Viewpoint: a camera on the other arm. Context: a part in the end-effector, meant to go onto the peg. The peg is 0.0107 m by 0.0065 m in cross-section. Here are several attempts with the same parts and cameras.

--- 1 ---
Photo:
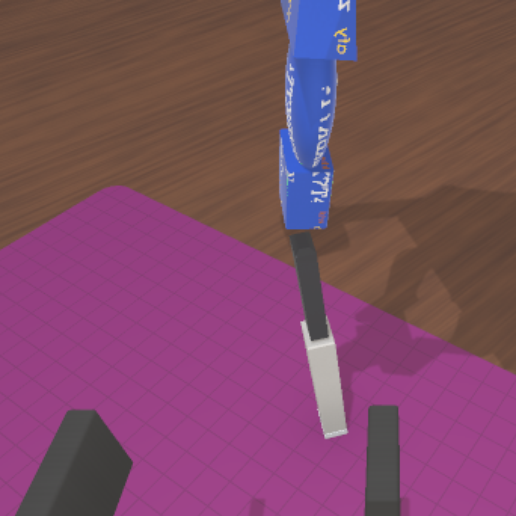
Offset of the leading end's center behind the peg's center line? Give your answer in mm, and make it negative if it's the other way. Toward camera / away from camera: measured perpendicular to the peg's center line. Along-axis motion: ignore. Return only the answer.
-2.5
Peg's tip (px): (301, 240)

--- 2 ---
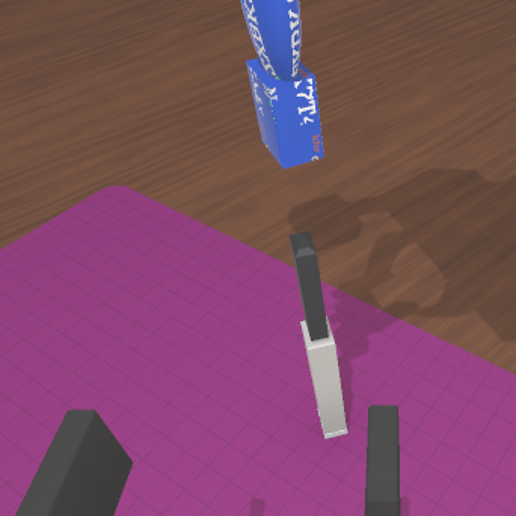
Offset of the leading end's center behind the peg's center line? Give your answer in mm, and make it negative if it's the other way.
0.2
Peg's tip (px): (301, 240)

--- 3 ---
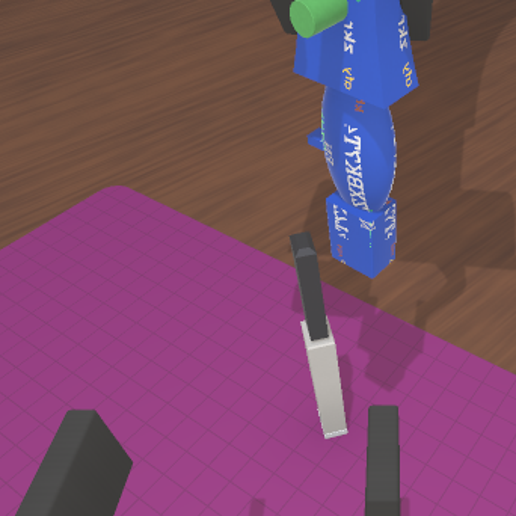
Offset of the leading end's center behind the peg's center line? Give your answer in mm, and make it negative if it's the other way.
-10.7
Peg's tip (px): (301, 240)

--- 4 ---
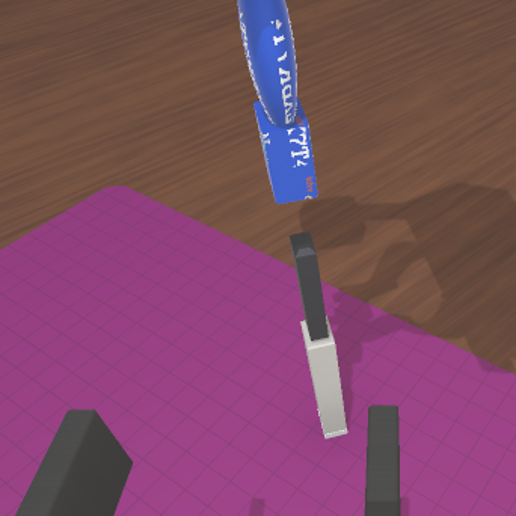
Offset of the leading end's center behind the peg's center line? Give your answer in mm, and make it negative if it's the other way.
0.0
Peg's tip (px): (301, 240)

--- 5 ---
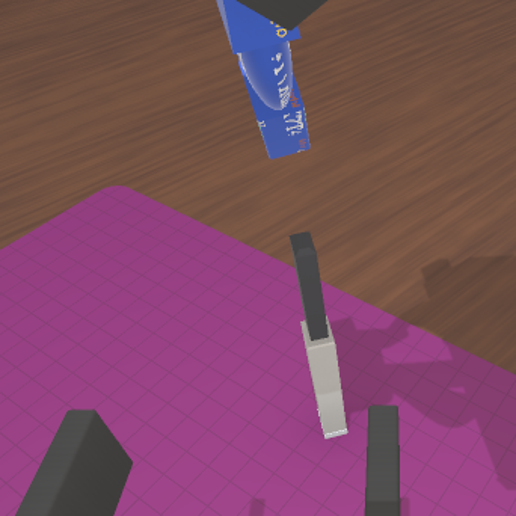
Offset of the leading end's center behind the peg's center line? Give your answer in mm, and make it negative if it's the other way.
10.1
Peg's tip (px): (301, 240)

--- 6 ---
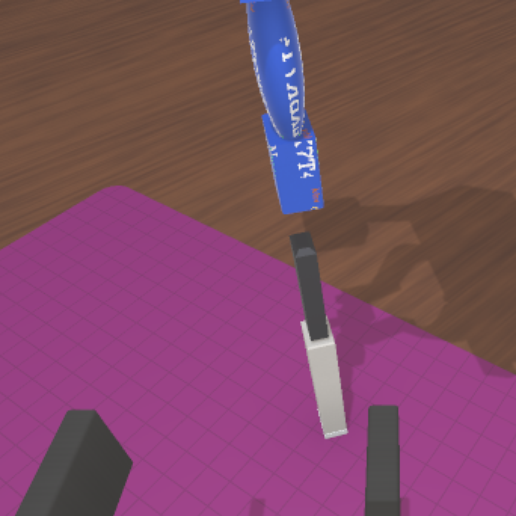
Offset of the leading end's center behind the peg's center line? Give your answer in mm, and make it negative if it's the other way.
-0.5
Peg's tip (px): (301, 240)
